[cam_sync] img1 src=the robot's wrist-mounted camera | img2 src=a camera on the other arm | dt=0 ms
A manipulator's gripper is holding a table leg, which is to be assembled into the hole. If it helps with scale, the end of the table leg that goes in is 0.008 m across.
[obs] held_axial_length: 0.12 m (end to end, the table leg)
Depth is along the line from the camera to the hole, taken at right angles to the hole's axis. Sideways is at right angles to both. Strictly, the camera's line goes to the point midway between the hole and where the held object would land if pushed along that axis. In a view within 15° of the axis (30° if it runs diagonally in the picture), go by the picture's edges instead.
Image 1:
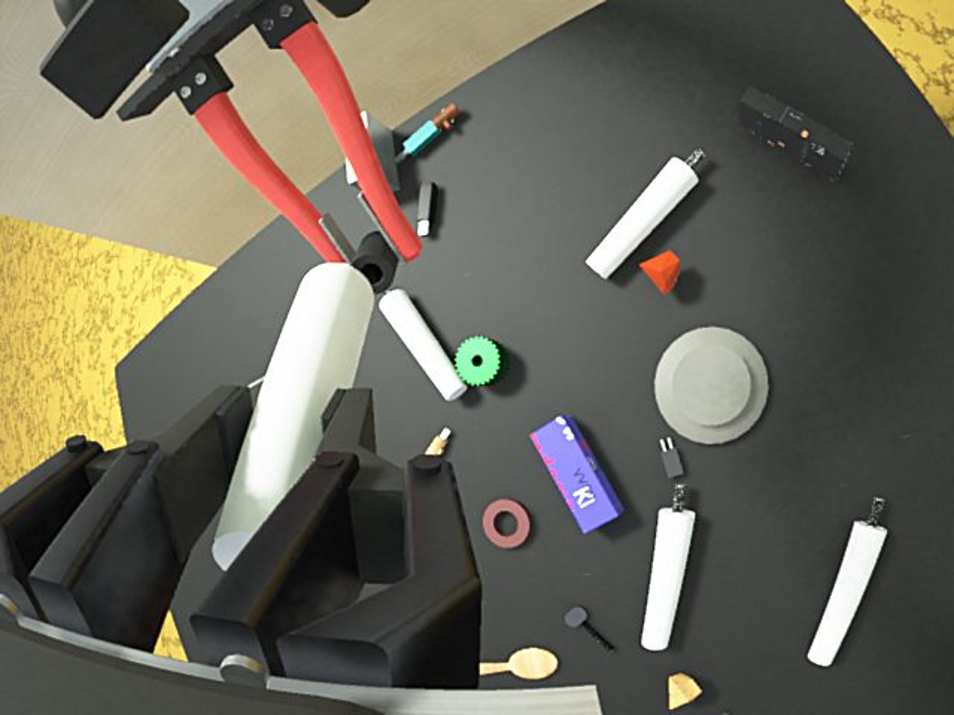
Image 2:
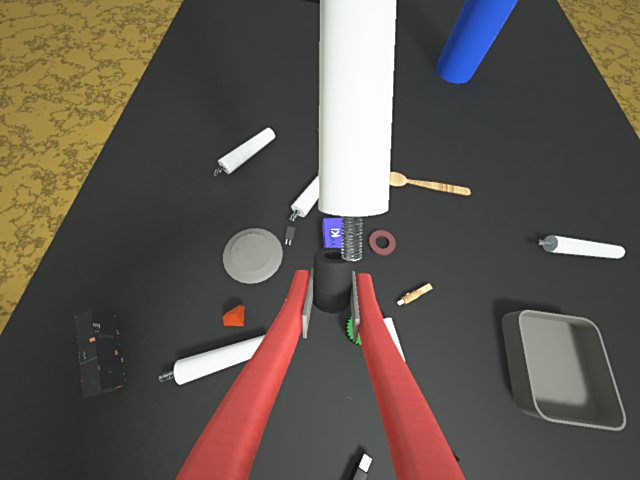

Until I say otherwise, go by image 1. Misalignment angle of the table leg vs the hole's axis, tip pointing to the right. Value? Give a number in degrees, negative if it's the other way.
-3

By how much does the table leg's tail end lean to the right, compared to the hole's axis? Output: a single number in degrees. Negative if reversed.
3

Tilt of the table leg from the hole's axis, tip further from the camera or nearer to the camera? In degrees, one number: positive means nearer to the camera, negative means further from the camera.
-1

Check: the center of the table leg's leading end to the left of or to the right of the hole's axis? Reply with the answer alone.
left

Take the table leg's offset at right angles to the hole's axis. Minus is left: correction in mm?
8.9 mm

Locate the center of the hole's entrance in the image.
(371, 274)

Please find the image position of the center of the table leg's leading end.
(345, 272)

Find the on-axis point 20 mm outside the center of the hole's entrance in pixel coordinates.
(361, 300)

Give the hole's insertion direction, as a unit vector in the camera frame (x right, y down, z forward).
[-0.01, -0.56, 0.83]

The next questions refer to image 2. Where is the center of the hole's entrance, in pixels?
(333, 254)

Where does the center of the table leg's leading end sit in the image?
(351, 257)

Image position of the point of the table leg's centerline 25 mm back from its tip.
(352, 191)

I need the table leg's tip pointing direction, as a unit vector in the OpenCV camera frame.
[0.02, 0.94, 0.33]

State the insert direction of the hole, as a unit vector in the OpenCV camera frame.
[-0.02, 0.93, 0.35]

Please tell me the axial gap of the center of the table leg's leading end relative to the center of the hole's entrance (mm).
2.1 mm

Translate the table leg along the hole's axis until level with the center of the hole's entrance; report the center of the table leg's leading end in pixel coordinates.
(351, 261)

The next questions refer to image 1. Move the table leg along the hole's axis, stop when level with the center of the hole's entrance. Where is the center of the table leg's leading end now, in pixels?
(346, 270)

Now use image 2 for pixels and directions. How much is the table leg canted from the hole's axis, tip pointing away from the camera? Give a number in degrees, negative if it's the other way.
-1

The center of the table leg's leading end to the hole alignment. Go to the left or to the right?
left

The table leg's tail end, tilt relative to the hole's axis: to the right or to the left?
left

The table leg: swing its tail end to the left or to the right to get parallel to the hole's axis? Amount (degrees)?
right, 3°
